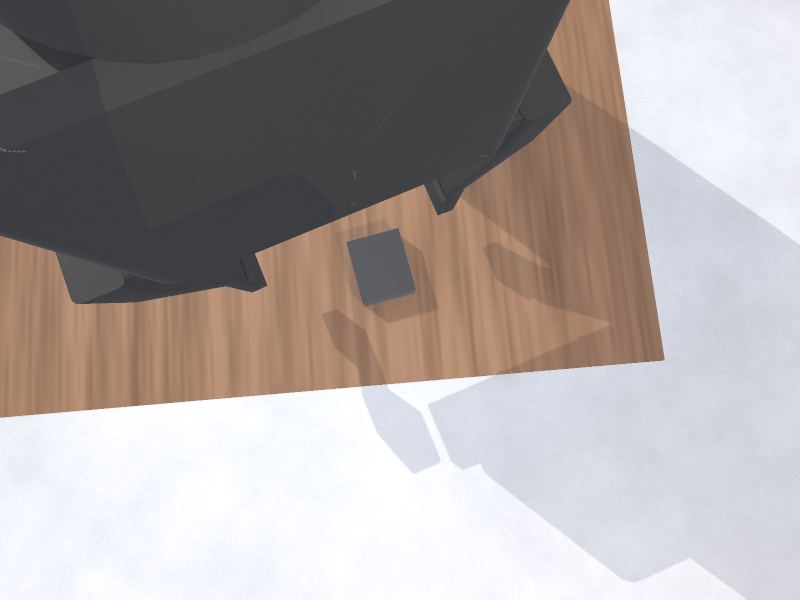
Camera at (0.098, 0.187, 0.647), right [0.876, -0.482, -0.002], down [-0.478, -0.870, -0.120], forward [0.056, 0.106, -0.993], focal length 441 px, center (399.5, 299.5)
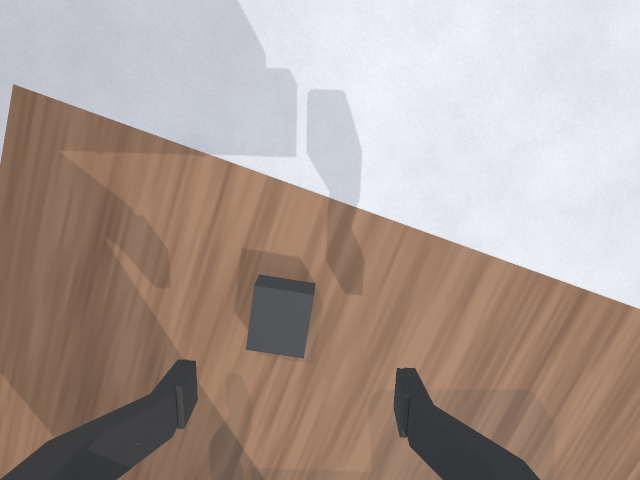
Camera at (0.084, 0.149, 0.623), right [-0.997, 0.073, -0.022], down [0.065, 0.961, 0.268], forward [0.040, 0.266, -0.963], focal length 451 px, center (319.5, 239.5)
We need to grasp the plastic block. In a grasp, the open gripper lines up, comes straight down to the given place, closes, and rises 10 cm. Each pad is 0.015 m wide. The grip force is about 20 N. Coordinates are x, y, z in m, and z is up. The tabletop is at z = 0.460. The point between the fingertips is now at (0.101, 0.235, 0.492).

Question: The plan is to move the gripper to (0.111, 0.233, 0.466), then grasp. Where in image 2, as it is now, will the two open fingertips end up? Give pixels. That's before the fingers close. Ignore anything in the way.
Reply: (189, 339) and (358, 346)

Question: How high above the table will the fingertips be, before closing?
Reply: 0.006 m

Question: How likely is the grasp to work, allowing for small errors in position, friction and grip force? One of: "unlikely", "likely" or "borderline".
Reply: likely

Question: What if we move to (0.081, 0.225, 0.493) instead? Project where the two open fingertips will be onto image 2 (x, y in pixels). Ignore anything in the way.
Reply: (252, 350) and (456, 358)
